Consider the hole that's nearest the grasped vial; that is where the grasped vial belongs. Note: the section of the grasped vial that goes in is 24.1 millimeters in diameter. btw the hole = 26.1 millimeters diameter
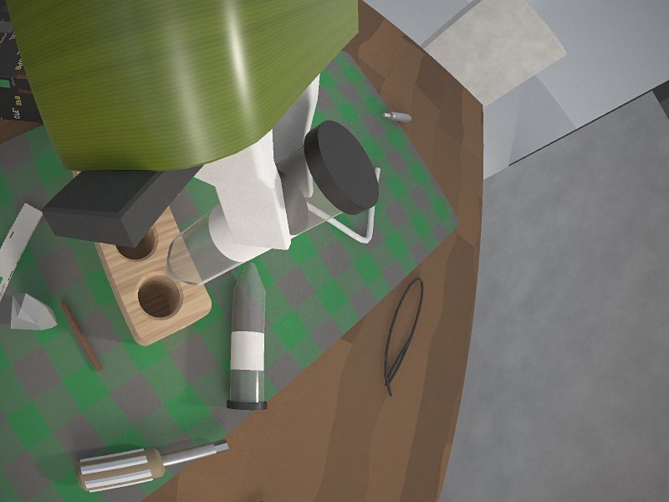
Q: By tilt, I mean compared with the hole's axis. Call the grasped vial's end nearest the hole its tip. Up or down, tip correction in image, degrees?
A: Up 7°
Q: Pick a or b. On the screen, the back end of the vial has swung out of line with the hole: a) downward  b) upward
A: b
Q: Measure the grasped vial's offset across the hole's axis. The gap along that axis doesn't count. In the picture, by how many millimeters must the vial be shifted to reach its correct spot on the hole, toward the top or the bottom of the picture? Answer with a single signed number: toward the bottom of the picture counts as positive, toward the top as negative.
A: +2.3 mm
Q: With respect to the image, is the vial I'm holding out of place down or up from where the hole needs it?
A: up
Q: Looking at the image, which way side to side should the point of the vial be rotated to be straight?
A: Right
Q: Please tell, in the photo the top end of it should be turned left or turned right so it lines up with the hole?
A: left
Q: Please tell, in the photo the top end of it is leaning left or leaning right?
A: right
